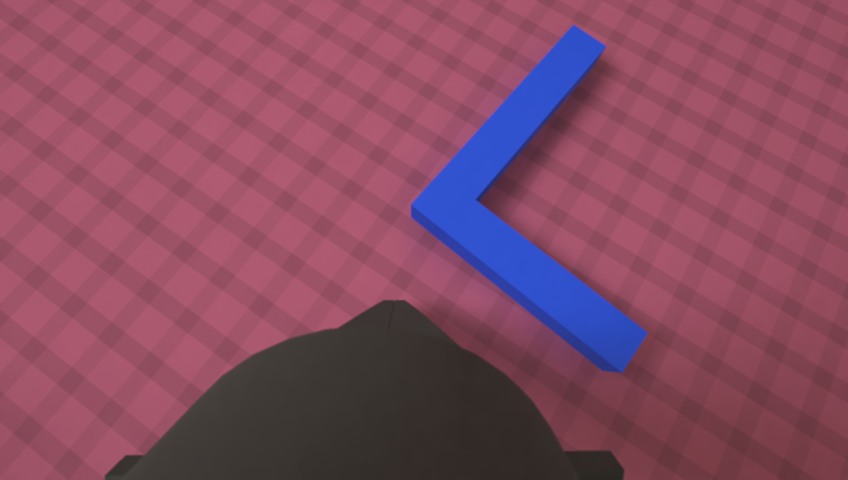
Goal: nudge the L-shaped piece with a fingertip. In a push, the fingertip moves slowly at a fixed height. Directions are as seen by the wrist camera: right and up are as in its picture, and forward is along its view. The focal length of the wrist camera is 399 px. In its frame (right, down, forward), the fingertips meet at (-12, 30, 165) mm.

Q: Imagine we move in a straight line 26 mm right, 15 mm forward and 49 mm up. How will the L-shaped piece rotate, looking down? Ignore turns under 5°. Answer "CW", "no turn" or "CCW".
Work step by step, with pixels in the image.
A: The push goes from (394, 311) to (455, 196).
In the image, it goes mostly up.
The center of mass is at (521, 189).
The push's line passes left of the center of mass.
Pushing up, left of the center of mass, turns it clockwise.
Answer: CW

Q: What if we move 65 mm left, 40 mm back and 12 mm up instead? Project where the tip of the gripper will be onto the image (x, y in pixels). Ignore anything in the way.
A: (179, 296)

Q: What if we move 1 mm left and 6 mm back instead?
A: (390, 314)

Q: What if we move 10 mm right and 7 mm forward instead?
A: (417, 308)

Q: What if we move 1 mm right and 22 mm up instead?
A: (397, 258)

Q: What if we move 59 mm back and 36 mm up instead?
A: (378, 214)

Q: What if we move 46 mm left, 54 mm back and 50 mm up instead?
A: (214, 168)
